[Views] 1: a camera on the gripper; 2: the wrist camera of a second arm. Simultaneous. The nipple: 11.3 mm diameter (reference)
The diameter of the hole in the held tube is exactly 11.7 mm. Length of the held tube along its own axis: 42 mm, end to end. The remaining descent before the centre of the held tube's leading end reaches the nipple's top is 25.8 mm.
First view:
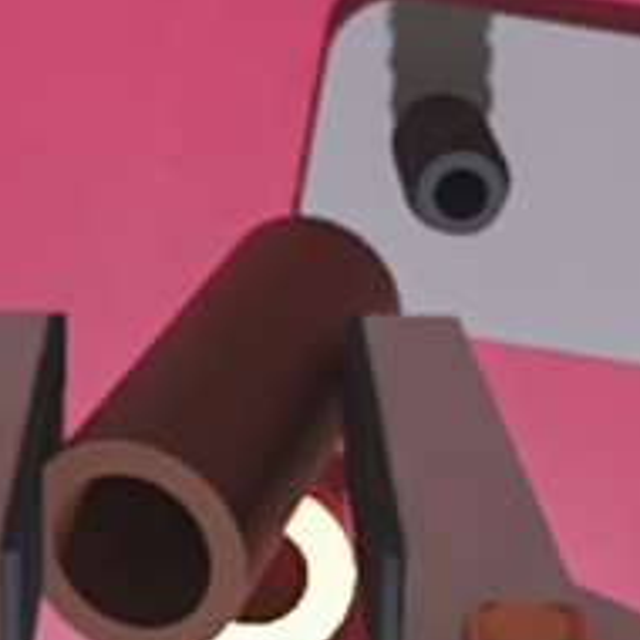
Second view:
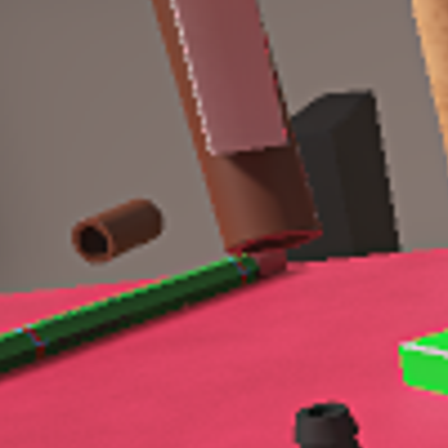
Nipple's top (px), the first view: (461, 194)
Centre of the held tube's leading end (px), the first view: (311, 302)
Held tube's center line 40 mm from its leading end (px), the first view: (144, 533)
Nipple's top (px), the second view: (321, 410)
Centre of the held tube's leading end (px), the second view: (274, 243)
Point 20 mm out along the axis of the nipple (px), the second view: (297, 295)
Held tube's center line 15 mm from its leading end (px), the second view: (249, 156)
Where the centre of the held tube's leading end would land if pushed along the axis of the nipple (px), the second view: (305, 386)
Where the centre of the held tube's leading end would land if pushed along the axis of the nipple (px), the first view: (299, 210)

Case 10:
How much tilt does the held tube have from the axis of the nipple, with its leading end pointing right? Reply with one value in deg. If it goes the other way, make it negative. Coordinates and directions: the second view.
4

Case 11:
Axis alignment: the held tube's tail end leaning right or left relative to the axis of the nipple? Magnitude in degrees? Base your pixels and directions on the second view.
Left, 4°

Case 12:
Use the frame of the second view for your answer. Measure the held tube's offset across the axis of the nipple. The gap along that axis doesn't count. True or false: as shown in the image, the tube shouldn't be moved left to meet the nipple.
True

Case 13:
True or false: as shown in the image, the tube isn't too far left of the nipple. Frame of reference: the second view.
False

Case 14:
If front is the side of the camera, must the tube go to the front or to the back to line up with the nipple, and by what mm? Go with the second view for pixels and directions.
To the front, 16.2 mm.

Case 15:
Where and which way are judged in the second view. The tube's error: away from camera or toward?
Away from the camera.

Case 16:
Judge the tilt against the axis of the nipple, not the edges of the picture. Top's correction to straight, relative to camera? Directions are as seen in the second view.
19° toward the camera.

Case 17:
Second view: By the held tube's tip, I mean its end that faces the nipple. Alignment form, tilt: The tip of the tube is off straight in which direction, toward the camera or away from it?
The tip is off straight by 19° toward the camera.
